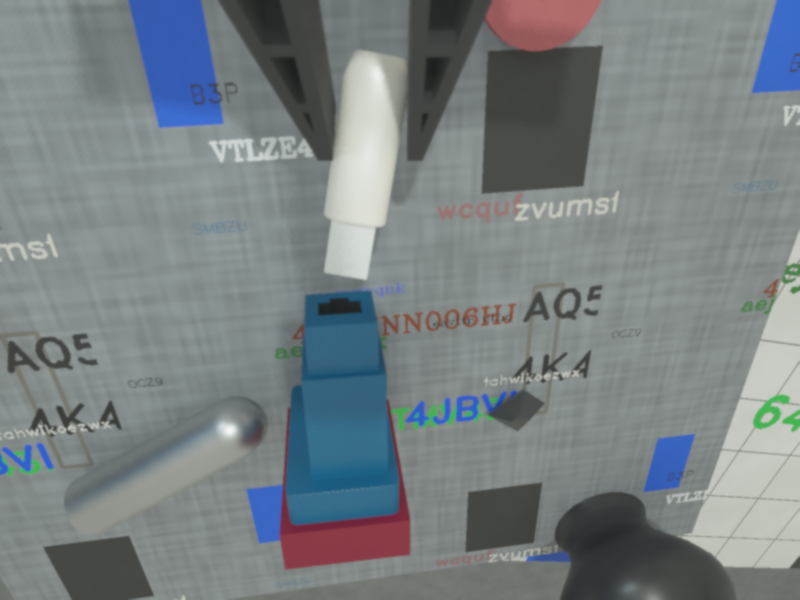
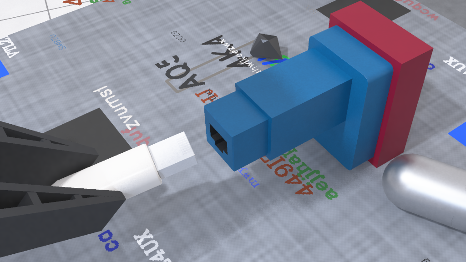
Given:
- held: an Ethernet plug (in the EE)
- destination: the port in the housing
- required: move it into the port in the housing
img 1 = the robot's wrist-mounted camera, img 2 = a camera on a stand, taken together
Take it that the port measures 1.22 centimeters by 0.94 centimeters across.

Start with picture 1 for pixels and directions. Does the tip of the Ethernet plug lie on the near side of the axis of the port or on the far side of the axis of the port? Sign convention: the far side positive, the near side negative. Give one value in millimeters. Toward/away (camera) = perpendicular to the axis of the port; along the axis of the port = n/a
0.1

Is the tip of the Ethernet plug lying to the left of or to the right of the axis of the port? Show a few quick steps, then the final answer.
Leading end at (346, 273), port at (339, 307)
Gap along the axis ≈ 10.8 mm
Pushed straight in, it lands at (347, 307)
Its miss has a component of 8.3 px right
Scale that way ≈ 3.52 px/mm
Offset = 8.3 / 3.52 = 2.4 mm
Answer: right

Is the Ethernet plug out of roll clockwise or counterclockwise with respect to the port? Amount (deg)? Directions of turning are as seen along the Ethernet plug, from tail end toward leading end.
clockwise, 8°

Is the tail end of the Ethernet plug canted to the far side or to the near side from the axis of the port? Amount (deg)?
far side, 10°
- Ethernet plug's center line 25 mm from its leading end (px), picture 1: (360, 182)
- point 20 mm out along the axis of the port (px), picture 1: (335, 243)
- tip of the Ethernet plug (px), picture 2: (191, 147)
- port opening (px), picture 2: (218, 139)
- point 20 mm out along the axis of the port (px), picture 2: (172, 161)
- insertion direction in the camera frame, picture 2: [0.83, -0.41, 0.37]
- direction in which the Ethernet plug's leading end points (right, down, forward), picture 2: [0.91, -0.39, 0.12]
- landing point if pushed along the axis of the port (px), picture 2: (215, 135)
